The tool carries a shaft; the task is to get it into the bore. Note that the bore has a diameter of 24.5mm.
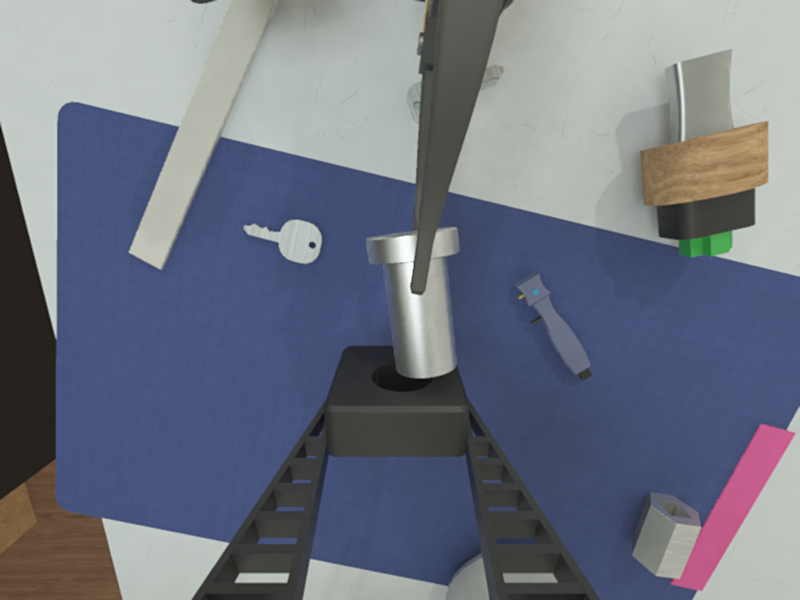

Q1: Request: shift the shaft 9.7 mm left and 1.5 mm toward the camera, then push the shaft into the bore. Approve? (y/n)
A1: No. Tilt the shaft's tail end 7.3° right and 4.9° toward the camera, pivoting on its tip. Then make that move, and slide it straight in.
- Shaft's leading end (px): [426, 365]
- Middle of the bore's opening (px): [402, 376]
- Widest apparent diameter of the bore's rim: 61 px
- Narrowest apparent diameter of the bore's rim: 29 px
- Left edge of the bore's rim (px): [371, 375]
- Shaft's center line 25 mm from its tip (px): [419, 304]
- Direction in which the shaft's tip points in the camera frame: [0.12, 0.97, 0.20]
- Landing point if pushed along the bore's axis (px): [426, 375]
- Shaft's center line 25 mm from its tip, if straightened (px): [427, 305]
